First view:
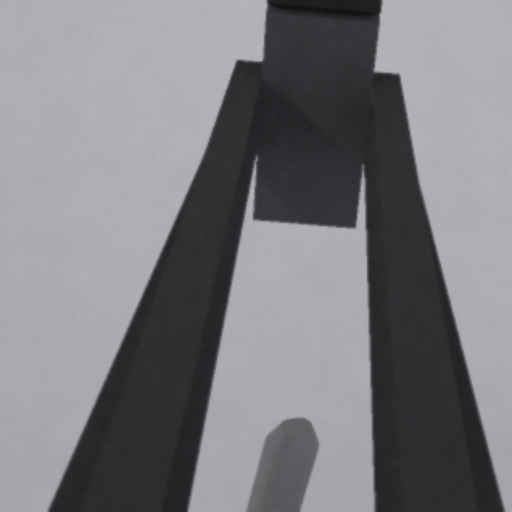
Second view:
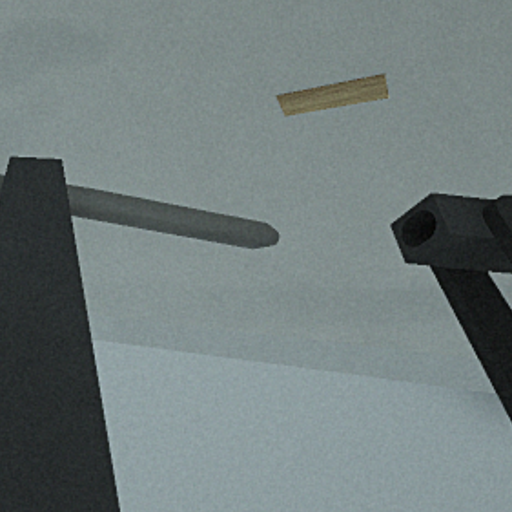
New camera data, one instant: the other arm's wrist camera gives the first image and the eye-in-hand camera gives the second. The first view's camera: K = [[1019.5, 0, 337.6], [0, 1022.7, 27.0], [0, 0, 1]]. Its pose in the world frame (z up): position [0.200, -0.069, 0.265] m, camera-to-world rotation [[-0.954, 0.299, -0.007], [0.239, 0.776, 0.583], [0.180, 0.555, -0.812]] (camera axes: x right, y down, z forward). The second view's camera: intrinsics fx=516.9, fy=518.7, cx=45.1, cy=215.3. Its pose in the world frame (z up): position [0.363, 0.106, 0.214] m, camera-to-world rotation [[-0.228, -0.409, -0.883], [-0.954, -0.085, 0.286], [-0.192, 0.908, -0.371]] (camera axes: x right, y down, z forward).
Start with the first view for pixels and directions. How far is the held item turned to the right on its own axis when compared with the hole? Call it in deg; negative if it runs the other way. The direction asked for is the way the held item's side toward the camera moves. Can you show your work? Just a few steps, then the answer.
Across its leading end, its midline runs from (280, 429) to (312, 425)
Matched to the hole, that would run from (279, 424) to (313, 430)
So it's rolled about 22° to the right
So: 22
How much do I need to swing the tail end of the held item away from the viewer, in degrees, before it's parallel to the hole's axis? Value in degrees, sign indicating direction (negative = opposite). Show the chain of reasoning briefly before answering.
Leading end at (296, 427)
10 mm back along its center line: (285, 466)
If it were straight, that would be at (292, 468)
The difference has a component of 0.2 px away from the viewer
At about 4.57 px/mm, that's 0.2 / 4.57 = 0.0 mm
Its tail end leans asin(0.0 / 10) = 0° that way
So: 0
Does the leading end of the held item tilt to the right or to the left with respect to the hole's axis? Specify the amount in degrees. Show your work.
Leading end at (296, 427)
10 mm back along its center line: (285, 466)
If it were straight, that would be at (292, 468)
The difference has a component of 7.4 px to the left
At about 5.57 px/mm, that's 7.4 / 5.57 = 1.3 mm
Its tail end leans asin(1.3 / 10) = 7° that way, so its leading end points to the right
So: right, 7°
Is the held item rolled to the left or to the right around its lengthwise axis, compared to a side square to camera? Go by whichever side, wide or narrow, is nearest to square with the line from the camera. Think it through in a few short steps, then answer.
Across its leading end, its midline runs from (280, 429) to (312, 425)
Square to the camera, that would run from (280, 422) to (313, 432)
So it's rolled about 31° to the right
So: right
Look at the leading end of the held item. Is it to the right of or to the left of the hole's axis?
right
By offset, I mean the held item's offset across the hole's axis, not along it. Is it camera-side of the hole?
Yes.
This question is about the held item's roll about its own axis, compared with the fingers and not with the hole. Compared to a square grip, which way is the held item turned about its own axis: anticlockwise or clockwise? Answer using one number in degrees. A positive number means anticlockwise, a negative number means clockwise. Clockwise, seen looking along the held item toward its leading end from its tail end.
-22
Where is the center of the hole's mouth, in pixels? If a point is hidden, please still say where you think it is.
(306, 200)
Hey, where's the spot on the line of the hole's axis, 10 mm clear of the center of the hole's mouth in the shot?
(301, 250)
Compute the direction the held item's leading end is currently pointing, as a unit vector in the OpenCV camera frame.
[0.22, -0.88, -0.43]
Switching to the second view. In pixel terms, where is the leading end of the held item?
(271, 238)
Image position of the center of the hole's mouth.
(418, 228)
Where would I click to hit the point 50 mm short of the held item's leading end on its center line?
(92, 204)
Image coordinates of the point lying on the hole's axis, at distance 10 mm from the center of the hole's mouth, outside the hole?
(384, 225)
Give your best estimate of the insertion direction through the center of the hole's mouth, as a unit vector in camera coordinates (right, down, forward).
[0.99, 0.10, 0.09]
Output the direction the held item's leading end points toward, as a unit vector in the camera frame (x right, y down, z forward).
[0.96, 0.17, 0.20]
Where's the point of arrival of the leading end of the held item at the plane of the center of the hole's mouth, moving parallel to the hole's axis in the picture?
(422, 253)
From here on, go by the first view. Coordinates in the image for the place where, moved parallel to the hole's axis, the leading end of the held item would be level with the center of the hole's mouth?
(315, 226)
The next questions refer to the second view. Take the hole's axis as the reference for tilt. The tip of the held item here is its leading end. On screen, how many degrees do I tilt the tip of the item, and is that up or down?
5°, up
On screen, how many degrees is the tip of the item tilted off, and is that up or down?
5°, down
